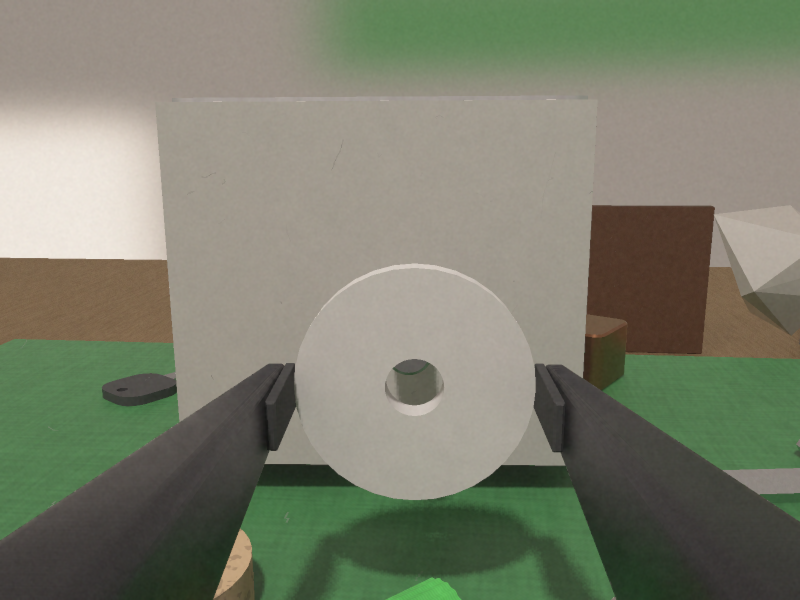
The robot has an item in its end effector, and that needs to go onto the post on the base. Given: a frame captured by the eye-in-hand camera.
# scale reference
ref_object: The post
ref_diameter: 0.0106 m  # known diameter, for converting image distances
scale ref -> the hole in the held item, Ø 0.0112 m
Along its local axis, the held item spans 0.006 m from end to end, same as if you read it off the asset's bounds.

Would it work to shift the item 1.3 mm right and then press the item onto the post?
Not yet. That move goes the wrong way. Move the item 1.3 mm left. Then guide it straight on.
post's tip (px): [408, 353]
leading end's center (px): [414, 378]
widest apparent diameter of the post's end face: 41 px
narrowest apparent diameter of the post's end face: 39 px
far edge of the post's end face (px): [408, 372]
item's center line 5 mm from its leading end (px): [414, 385]
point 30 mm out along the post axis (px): [407, 401]
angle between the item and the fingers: 2 deg
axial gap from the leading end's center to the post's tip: 17.5 mm
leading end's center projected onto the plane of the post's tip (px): [414, 352]
